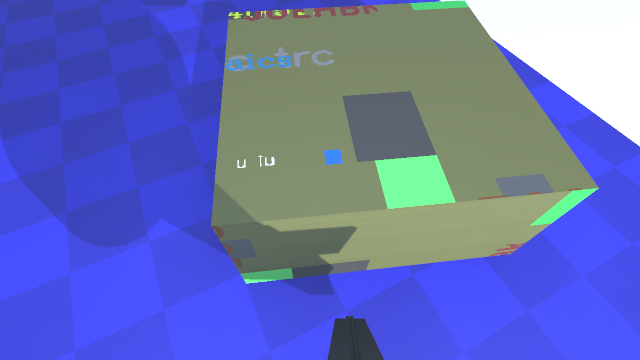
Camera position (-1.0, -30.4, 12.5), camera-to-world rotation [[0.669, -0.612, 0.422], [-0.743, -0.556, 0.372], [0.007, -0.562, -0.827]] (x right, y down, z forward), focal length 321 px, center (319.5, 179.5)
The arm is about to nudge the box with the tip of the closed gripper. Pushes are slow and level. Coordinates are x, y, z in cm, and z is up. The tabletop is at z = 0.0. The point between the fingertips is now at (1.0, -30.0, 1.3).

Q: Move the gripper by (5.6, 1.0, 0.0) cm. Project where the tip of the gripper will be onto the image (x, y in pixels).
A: (415, 200)

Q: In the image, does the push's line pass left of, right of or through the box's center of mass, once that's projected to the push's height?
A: Right of it

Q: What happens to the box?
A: It slides, and turns counterclockwise by about 15° (seen from above).

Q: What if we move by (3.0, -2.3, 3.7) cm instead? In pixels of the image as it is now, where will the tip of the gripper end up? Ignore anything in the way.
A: (516, 272)

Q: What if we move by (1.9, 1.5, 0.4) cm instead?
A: (351, 253)

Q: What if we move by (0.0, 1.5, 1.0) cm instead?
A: (314, 289)
